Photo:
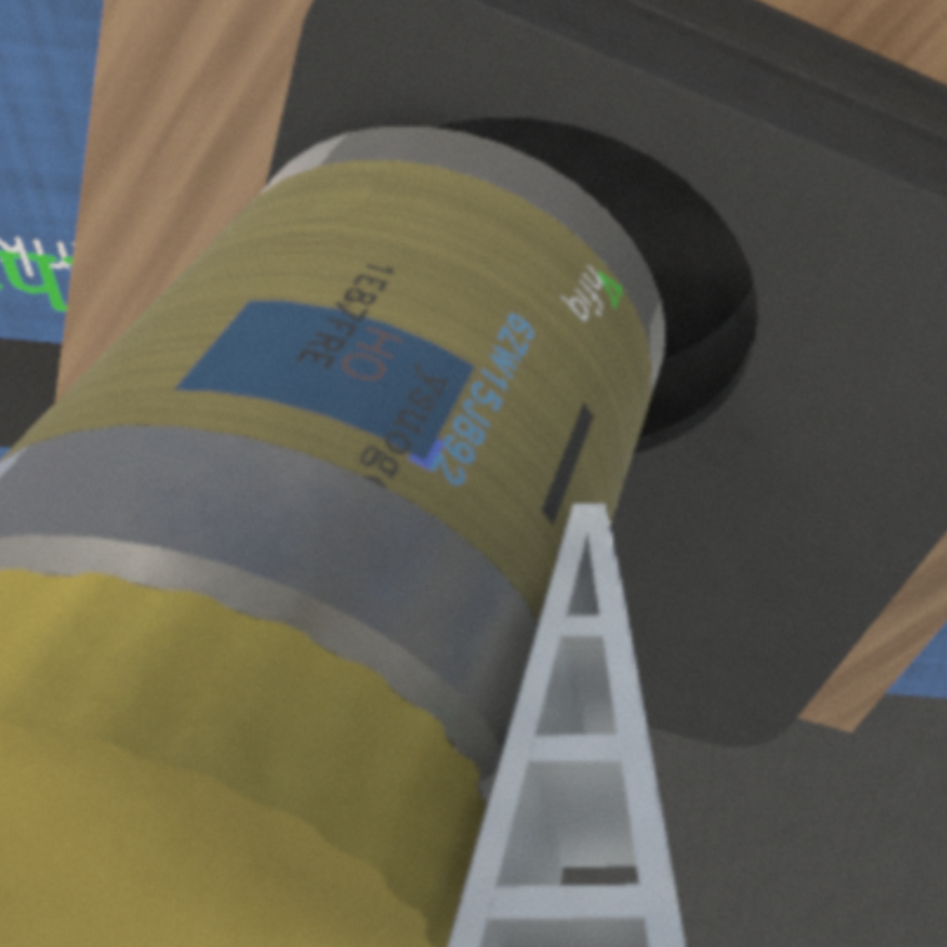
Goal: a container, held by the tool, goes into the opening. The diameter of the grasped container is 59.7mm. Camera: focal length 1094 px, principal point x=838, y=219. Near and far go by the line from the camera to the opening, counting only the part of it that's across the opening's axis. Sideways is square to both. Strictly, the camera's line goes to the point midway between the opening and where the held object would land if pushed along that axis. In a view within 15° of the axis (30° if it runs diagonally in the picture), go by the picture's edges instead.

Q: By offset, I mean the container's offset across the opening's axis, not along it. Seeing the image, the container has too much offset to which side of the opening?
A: The left
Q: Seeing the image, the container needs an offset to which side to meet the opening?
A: The right
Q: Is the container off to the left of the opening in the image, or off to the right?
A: It's off to the left.
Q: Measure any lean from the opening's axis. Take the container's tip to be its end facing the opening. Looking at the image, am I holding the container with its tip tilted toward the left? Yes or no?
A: No
